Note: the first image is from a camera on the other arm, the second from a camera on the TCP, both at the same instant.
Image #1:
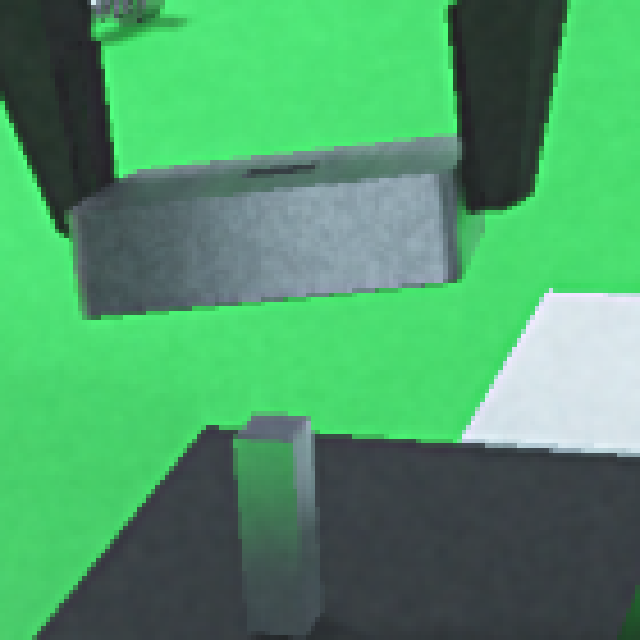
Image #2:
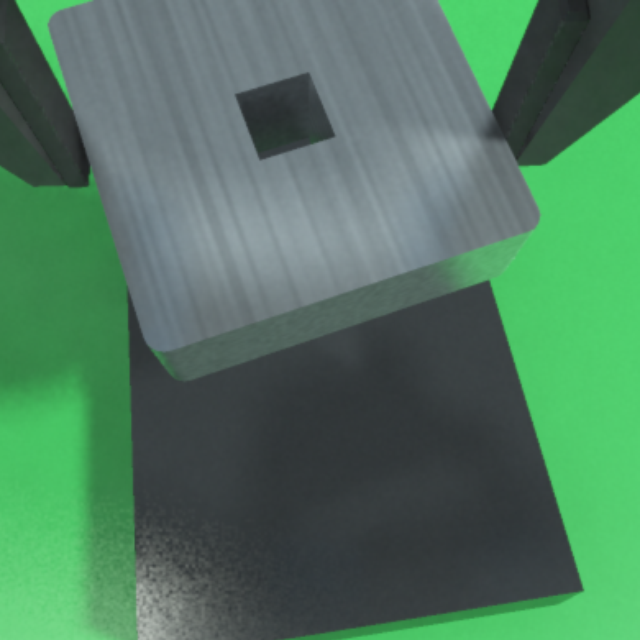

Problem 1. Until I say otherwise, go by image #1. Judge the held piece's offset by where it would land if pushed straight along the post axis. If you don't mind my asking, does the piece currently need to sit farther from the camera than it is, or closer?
closer
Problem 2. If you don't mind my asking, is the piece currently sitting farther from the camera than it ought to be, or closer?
farther
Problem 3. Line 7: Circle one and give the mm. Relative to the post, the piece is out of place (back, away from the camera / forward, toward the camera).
Back, away from the camera, 4.6 mm
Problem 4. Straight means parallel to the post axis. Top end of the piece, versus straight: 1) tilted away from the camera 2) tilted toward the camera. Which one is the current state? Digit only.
1
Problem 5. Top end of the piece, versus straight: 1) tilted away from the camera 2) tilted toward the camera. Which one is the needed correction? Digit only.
2
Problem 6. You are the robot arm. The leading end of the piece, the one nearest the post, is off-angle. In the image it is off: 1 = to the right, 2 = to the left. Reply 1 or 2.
1
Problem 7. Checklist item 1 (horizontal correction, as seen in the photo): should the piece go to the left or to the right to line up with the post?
Left
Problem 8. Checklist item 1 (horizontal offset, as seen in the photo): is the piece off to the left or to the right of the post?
Right
